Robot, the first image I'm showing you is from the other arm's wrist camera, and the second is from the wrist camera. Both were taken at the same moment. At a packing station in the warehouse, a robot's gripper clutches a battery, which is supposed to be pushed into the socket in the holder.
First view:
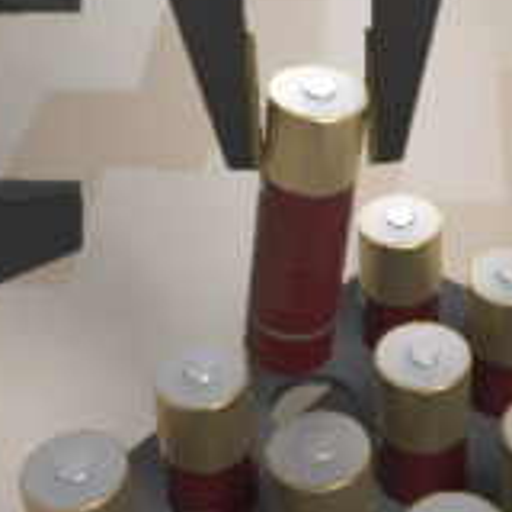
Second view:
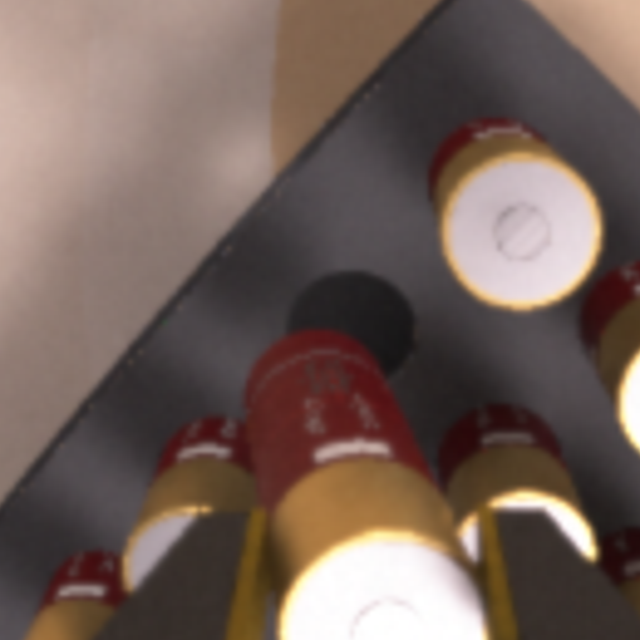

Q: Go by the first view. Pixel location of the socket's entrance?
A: [313, 404]

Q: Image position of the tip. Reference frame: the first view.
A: [288, 346]

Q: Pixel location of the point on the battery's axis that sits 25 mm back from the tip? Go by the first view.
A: [298, 262]

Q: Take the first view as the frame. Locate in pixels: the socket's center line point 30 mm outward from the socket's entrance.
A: [308, 312]

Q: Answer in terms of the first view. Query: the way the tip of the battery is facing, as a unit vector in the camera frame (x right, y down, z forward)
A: [-0.14, 0.85, 0.51]

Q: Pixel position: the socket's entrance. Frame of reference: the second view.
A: [351, 333]

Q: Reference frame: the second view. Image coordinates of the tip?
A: [314, 396]

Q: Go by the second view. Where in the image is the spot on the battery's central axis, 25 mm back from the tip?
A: [334, 459]

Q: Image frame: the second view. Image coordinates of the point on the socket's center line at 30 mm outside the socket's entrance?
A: [348, 395]

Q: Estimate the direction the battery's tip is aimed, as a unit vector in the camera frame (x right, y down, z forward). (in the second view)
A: [-0.12, -0.46, 0.88]

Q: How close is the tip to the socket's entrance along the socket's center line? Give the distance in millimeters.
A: 22.4 mm

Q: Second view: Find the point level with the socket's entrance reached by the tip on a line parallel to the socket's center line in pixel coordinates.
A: [320, 351]

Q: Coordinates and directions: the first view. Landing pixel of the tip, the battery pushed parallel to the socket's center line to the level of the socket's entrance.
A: [292, 414]

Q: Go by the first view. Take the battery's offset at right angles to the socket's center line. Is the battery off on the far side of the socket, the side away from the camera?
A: No

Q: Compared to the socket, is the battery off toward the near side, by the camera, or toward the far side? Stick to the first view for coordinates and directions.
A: Toward the near side, 2.7 mm.

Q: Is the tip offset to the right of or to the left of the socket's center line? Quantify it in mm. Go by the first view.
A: 5.3 mm left

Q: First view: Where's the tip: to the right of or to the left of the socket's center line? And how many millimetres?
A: 5.3 mm left

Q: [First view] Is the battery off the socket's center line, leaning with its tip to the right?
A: no

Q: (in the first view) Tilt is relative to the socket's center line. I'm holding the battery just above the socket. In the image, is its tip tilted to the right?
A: No
